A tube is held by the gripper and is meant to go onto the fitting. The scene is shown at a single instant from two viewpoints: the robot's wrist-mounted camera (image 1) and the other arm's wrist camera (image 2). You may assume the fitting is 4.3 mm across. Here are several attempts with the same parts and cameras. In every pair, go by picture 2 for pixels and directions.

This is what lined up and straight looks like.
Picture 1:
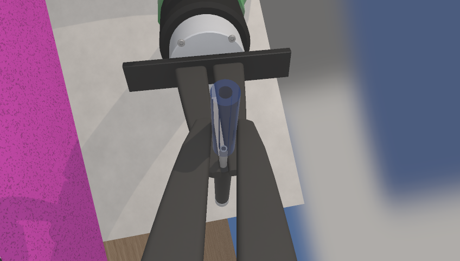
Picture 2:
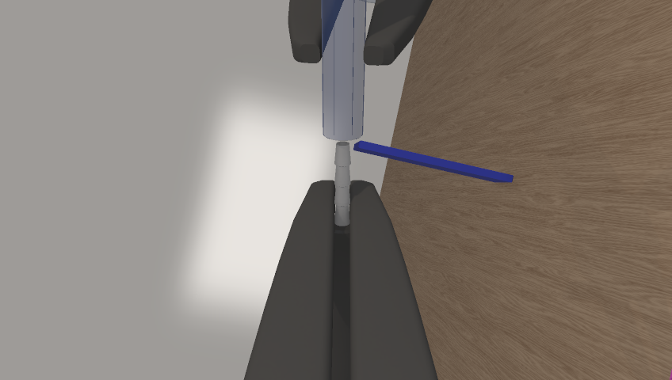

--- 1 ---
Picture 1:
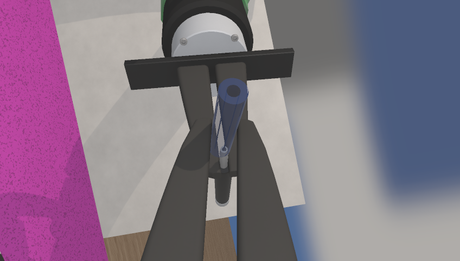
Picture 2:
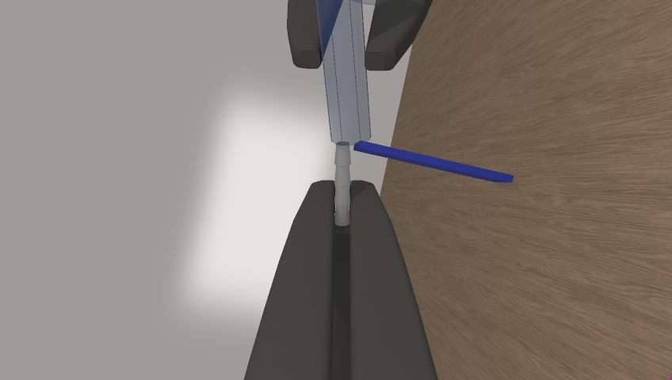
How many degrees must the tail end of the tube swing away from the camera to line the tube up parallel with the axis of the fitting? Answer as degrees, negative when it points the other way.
1
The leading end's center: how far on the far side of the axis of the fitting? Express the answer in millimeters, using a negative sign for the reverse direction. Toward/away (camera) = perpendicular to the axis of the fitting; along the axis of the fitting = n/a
-0.6
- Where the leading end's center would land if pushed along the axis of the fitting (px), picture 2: [350, 144]
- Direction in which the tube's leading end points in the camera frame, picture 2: [0.09, 0.89, 0.44]

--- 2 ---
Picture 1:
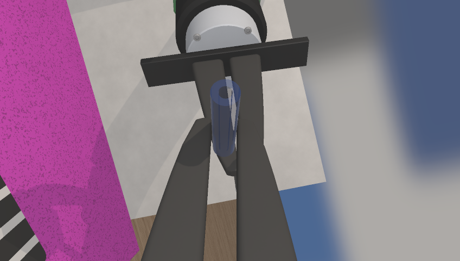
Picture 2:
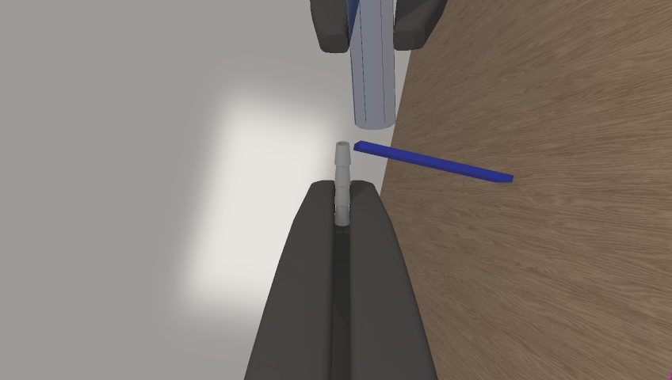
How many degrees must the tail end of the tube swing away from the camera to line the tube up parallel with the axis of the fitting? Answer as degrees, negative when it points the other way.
4
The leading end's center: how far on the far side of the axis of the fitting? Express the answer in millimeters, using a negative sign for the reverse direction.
-0.5
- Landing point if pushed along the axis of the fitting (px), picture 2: [374, 144]
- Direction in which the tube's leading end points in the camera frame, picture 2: [0.08, 0.87, 0.49]

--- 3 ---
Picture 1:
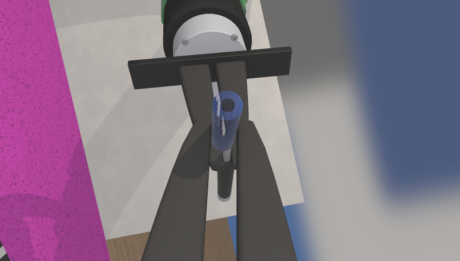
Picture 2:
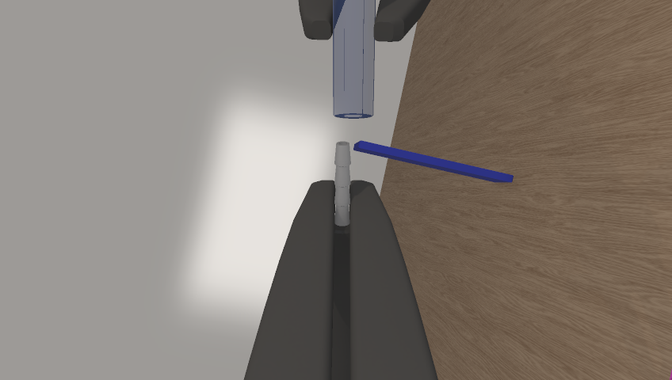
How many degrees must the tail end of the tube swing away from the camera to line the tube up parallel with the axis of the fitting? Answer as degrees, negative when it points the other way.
-9
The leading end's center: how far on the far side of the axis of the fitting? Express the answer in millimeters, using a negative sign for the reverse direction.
1.6
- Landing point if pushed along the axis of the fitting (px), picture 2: [352, 141]
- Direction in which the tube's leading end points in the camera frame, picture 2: [0.00, 0.96, 0.28]

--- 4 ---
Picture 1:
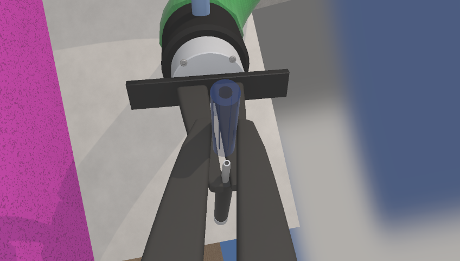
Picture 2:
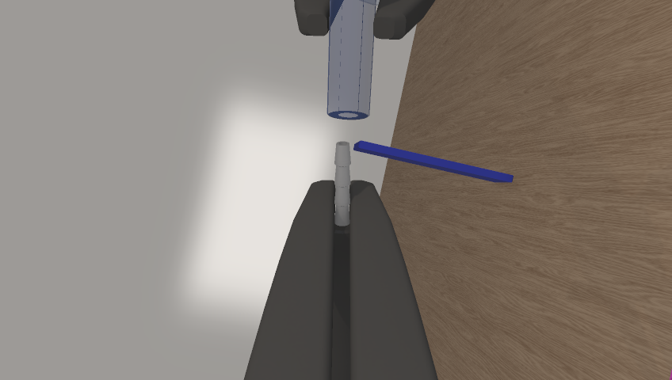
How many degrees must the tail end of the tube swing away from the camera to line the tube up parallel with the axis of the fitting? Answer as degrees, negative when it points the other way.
-4
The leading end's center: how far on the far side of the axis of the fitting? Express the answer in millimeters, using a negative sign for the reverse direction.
-4.6
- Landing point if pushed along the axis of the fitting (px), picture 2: [347, 149]
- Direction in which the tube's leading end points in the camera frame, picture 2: [-0.03, 0.93, 0.37]
